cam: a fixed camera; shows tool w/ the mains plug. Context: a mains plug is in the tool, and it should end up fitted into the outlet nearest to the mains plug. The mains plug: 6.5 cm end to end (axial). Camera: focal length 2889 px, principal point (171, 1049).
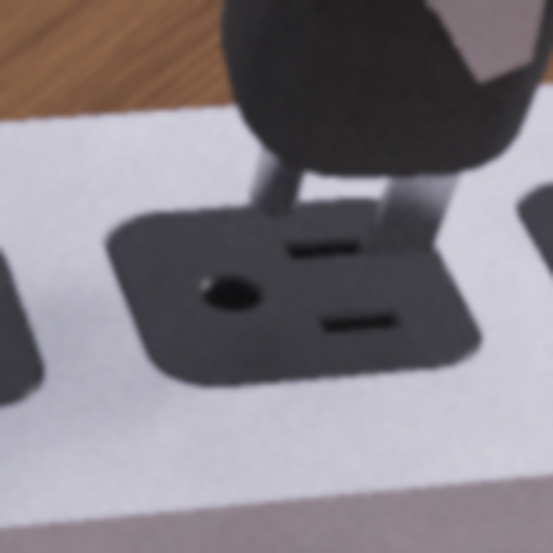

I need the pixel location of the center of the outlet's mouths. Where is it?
(290, 288)
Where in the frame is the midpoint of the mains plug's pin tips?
(331, 197)
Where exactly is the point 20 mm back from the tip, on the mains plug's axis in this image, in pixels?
(378, 52)
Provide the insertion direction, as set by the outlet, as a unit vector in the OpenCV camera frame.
[-0.06, 0.67, 0.74]
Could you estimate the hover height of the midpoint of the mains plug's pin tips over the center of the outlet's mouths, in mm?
9.5 mm
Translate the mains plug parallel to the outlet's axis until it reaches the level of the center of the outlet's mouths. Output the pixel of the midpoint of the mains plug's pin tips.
(322, 285)
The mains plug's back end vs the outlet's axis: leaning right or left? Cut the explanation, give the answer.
right
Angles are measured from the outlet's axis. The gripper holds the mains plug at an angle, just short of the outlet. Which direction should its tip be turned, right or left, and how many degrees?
Right, 7 degrees
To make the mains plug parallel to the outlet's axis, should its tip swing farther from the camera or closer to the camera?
closer
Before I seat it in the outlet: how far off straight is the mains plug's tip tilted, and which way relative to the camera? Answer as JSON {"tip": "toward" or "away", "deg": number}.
{"tip": "away", "deg": 20}
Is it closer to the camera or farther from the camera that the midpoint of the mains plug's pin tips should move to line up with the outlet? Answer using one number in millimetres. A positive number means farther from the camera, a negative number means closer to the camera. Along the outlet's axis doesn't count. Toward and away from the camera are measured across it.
-1.1
